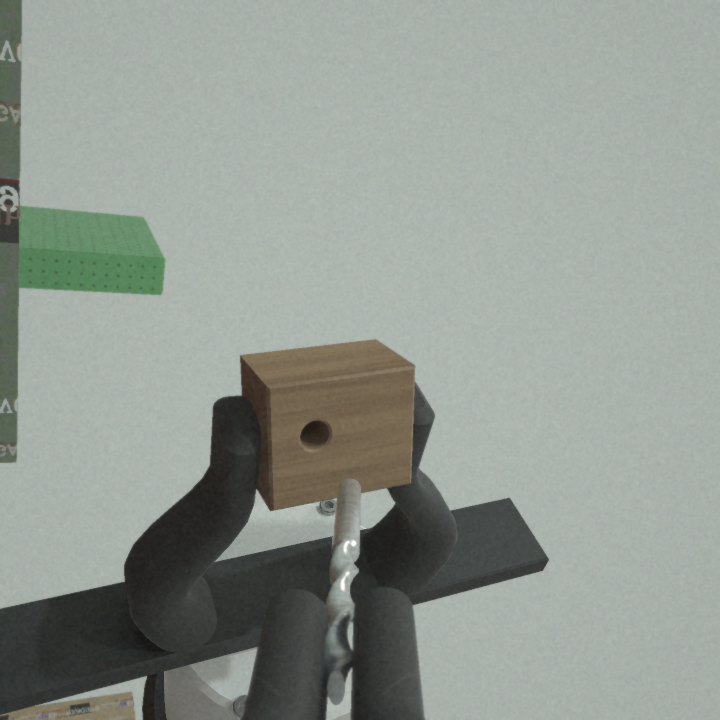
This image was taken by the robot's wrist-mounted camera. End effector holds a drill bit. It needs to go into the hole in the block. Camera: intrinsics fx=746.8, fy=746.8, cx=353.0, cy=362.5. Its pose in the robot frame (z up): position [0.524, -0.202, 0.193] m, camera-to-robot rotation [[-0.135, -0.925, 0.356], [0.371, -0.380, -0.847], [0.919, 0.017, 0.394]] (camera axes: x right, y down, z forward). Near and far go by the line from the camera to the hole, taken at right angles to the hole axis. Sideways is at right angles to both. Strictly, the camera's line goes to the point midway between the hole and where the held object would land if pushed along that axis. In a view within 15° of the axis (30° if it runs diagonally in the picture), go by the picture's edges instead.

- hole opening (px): (315, 436)
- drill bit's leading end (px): (349, 488)
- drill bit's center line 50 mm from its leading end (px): (337, 677)
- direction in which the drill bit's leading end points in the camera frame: [0.02, -0.20, 0.98]
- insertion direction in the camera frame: [-0.39, -0.30, 0.87]
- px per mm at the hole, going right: 5.9

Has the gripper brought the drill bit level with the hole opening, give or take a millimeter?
no
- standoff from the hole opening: 8.8 mm
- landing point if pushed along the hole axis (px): (330, 465)
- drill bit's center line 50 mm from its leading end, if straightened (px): (532, 703)

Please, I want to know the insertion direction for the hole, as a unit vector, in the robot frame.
[0.64, -0.77, -0.02]

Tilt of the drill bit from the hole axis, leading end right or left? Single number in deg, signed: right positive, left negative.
14.5

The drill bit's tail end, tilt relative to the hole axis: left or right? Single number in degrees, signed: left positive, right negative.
14.5

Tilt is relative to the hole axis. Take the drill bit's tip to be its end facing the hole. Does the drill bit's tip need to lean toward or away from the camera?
It needs to lean toward the camera.

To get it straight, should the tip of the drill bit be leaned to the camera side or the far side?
Lean it 20.4° to the camera side.

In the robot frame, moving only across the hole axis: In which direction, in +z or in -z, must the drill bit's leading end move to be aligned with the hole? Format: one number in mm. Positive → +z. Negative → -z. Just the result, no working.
-3.4

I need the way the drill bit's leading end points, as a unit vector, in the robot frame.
[0.53, -0.75, 0.40]

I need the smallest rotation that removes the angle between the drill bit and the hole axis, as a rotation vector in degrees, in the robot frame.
[19, 16, 4]

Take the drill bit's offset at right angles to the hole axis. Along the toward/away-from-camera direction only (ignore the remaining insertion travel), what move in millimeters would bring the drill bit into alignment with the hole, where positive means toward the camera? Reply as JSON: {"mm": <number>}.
{"mm": 6.4}

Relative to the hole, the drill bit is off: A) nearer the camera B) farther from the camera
B
